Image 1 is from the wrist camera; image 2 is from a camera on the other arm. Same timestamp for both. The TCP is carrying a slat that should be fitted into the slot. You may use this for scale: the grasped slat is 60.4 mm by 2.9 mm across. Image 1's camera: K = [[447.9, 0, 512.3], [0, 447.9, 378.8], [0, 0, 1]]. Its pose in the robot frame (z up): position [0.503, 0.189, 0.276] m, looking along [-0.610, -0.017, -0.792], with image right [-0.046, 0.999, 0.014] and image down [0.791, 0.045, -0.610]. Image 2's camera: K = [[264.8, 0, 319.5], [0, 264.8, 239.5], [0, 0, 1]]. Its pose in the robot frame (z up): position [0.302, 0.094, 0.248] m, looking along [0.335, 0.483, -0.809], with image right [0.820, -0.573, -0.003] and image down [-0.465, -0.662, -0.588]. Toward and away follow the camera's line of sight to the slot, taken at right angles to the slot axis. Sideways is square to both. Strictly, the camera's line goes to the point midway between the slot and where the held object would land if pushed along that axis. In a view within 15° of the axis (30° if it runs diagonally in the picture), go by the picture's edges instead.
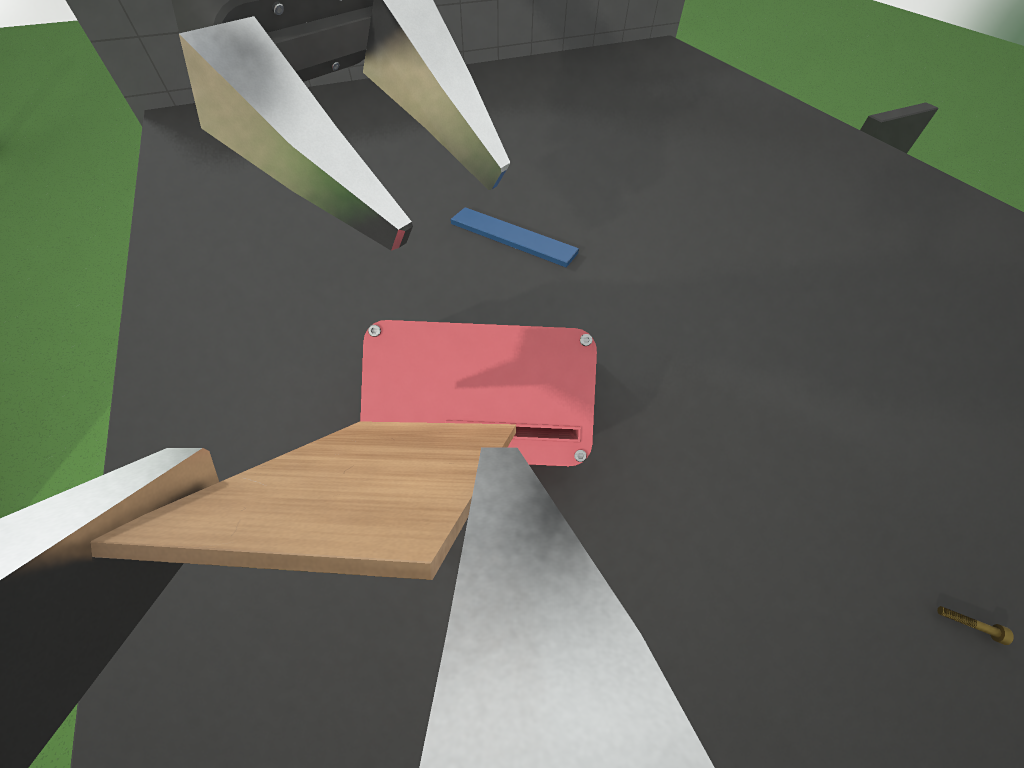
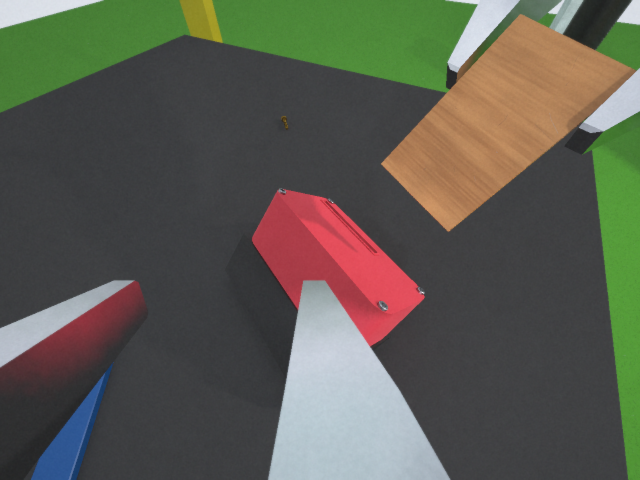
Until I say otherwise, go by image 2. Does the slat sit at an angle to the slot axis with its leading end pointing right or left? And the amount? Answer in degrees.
left, 8.2°
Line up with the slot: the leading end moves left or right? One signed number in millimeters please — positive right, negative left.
-22.5
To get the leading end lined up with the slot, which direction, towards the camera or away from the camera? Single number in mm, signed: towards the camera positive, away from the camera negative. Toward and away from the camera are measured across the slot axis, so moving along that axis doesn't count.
-18.4
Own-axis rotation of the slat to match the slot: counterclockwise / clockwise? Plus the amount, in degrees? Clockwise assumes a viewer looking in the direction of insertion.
clockwise, 2.8°
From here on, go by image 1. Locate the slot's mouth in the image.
[512, 431]
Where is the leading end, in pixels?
[436, 426]
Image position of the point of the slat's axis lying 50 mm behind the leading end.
[378, 467]
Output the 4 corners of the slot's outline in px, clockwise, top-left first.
[447, 423], [578, 429], [578, 439], [447, 433]
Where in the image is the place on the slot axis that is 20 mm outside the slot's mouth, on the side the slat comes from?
[512, 437]
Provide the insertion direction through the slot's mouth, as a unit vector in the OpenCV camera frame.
[0.02, -0.02, 1.00]
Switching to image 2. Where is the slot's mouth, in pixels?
[348, 224]
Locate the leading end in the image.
[412, 195]
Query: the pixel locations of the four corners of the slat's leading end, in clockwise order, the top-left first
[380, 164], [382, 165], [448, 231], [447, 231]
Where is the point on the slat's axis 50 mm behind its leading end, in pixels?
[483, 128]
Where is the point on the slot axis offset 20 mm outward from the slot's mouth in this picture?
[363, 203]
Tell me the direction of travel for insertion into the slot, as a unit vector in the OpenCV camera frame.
[-0.51, 0.75, 0.42]
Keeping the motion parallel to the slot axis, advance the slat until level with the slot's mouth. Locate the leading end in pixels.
[368, 250]
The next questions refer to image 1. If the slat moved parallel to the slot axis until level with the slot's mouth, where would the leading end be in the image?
[454, 414]
